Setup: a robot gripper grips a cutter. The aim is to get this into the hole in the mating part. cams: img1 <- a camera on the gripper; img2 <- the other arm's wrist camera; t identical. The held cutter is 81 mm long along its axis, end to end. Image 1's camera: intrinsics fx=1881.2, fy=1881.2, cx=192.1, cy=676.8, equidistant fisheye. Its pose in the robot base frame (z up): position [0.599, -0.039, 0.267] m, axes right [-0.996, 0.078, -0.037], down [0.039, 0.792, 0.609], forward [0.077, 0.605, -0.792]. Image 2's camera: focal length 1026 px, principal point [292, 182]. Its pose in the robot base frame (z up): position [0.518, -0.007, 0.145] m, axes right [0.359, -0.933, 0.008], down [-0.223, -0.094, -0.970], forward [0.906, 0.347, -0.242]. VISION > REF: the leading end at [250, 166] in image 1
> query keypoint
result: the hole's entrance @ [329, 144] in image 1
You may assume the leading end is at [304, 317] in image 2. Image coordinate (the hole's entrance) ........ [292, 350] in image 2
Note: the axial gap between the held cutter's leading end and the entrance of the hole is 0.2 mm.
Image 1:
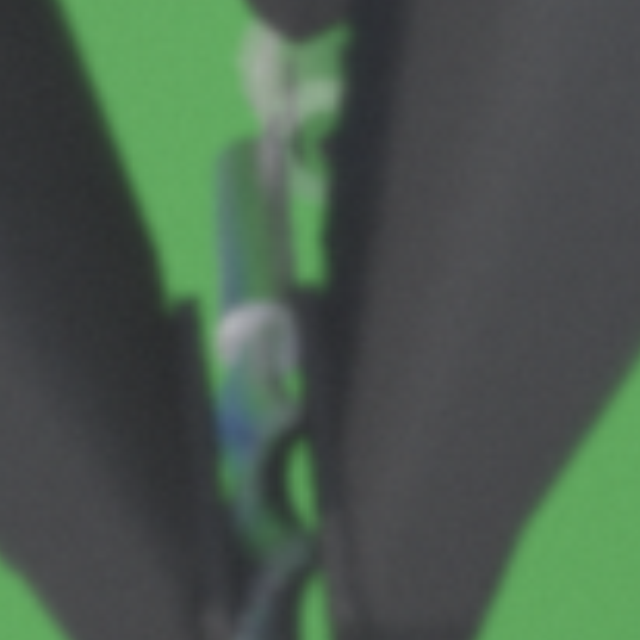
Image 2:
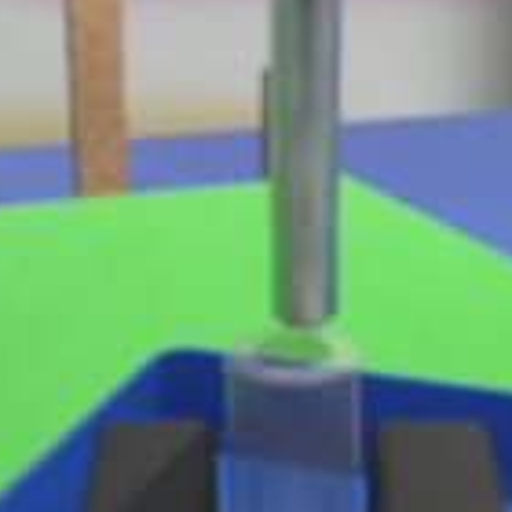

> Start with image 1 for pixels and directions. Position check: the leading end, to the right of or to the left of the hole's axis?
left

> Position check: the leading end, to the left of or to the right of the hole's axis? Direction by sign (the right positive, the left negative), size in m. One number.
-0.0072

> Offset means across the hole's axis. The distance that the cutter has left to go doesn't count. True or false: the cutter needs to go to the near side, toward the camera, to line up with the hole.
True

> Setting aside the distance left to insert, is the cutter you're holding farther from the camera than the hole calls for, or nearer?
Farther

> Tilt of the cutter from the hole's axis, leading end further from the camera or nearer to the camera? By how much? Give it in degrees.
0 degrees
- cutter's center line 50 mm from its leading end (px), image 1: [267, 442]
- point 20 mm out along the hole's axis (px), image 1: [344, 233]
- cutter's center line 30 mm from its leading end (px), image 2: [305, 4]
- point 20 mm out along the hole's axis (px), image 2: [292, 134]
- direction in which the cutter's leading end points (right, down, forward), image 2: [0.00, 0.96, 0.27]
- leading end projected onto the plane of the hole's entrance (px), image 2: [304, 318]
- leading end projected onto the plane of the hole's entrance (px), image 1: [250, 165]
